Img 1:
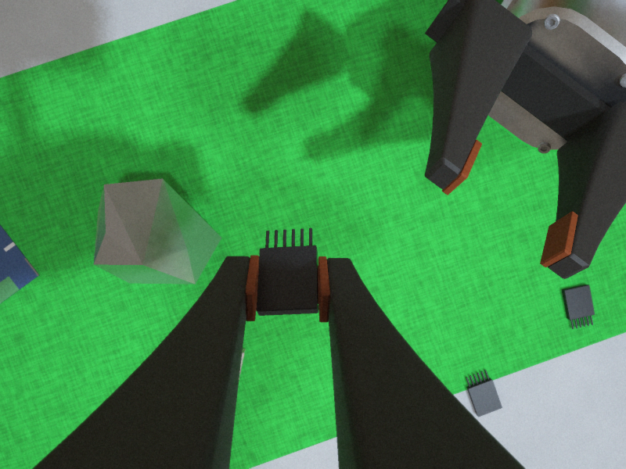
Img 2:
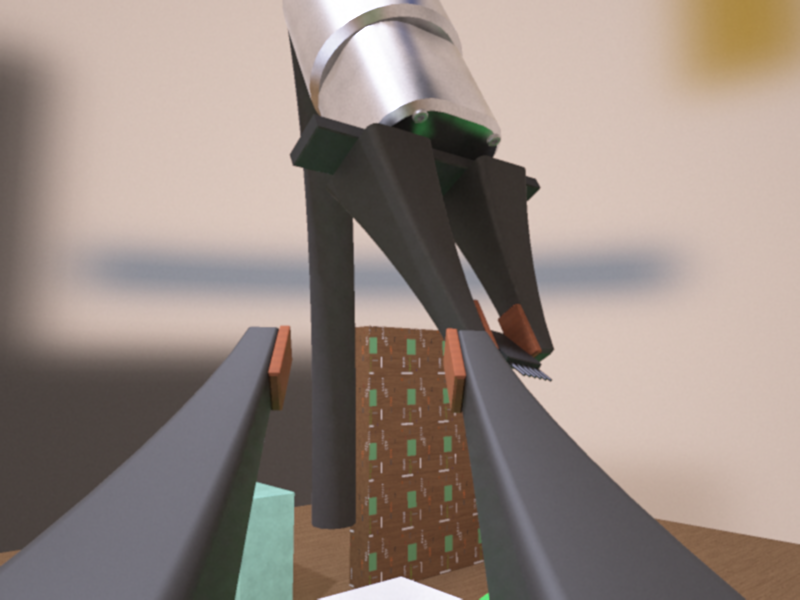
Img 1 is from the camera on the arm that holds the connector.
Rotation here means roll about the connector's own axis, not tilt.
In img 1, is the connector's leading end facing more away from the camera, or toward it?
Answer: away
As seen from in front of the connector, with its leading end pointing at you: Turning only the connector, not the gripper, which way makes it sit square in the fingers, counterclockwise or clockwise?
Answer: counterclockwise
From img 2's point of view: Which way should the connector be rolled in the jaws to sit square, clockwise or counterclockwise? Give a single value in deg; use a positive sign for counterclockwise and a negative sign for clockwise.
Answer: 9
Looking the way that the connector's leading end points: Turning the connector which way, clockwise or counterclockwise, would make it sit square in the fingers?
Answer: clockwise
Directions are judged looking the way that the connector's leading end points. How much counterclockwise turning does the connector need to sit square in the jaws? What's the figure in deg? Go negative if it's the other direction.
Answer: -9
